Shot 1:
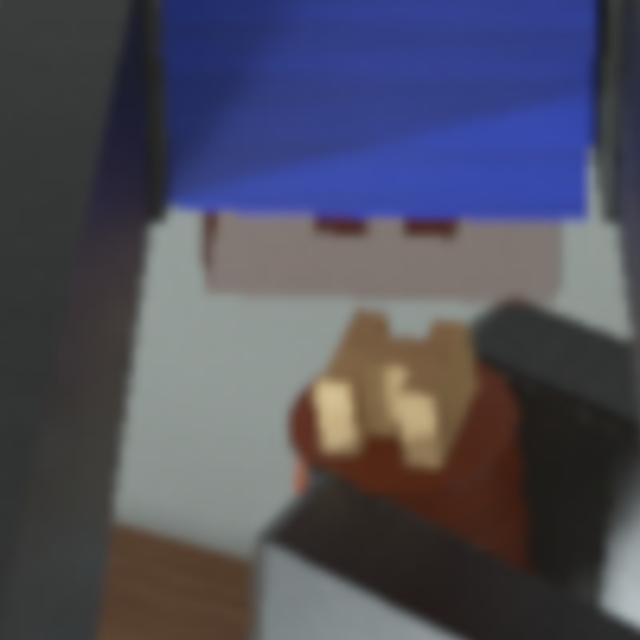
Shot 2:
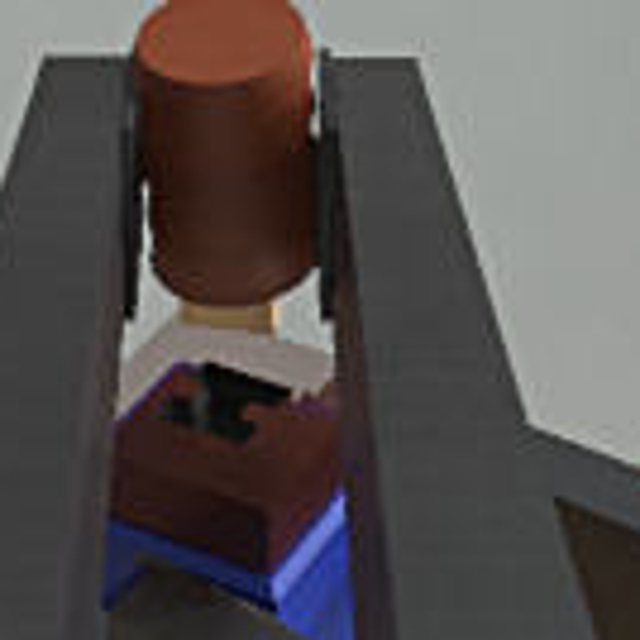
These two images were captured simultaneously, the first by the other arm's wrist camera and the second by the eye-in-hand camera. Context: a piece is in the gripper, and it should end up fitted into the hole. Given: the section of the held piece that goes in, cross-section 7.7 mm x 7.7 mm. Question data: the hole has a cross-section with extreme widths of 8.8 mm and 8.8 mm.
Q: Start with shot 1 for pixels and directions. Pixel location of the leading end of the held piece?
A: x=392, y=351
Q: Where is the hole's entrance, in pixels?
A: x=389, y=192
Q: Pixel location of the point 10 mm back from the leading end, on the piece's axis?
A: x=408, y=473
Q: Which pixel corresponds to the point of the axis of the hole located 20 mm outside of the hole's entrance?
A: x=390, y=442
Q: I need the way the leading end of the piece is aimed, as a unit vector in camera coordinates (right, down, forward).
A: [-0.10, -0.89, -0.45]
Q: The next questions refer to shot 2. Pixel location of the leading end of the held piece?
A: x=239, y=301
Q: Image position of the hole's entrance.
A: x=222, y=401
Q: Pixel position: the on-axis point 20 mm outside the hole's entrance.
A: x=218, y=197
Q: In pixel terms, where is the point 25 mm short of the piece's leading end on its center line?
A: x=221, y=42
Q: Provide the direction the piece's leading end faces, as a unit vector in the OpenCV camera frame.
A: [0.04, 0.86, 0.51]
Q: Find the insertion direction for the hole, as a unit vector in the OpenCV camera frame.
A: [0.00, 0.90, 0.43]
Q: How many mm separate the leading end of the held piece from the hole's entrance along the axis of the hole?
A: 10.8 mm
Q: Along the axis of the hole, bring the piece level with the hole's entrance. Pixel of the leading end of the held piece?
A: x=241, y=409
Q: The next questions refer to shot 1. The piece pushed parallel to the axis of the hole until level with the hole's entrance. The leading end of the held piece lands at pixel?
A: x=392, y=212
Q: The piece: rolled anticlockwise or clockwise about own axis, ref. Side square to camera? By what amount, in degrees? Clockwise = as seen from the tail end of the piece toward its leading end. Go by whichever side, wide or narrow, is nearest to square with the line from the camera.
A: Anticlockwise, 23 degrees
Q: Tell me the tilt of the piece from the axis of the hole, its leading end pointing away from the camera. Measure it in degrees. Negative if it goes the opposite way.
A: 1
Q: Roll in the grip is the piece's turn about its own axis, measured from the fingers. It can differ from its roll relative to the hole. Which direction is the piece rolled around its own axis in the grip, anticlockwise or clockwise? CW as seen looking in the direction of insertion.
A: Clockwise
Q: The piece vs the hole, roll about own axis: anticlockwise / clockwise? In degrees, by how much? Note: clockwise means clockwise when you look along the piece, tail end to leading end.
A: Anticlockwise, 16 degrees
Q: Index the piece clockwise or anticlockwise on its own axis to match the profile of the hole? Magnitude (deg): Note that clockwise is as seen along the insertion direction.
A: Clockwise, 16 degrees
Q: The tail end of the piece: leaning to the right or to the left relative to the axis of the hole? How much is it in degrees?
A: Right, 6 degrees
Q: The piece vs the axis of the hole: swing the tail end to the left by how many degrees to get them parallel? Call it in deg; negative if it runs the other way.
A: 6
